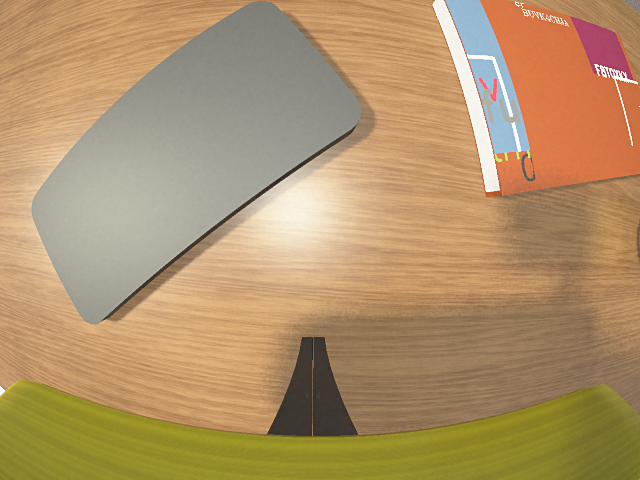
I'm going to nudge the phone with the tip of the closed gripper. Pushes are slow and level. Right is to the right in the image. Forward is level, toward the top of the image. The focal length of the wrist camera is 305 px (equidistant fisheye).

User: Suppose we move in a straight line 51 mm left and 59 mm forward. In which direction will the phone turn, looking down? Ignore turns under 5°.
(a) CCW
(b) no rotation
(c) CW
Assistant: b
